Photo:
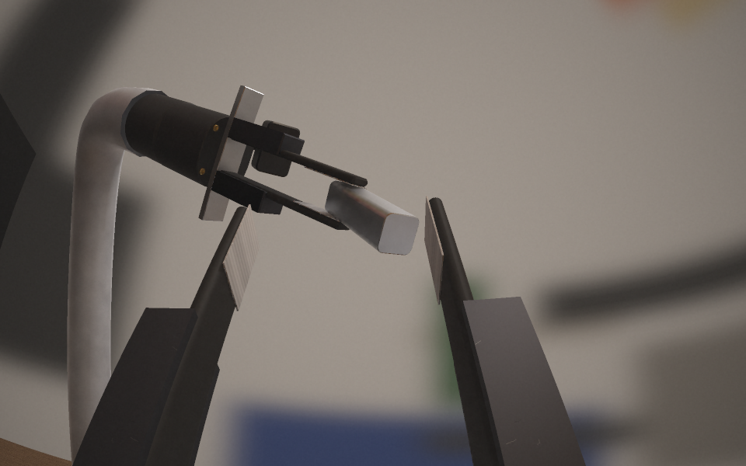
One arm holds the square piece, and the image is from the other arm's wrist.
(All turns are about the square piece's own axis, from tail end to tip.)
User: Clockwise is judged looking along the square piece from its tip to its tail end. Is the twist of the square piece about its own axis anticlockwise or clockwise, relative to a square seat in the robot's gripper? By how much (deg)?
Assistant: 7 degrees anticlockwise
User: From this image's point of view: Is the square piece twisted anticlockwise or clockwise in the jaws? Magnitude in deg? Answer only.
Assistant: 7 degrees anticlockwise
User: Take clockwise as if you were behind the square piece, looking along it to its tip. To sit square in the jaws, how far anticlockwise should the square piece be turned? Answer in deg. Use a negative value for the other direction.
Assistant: 7
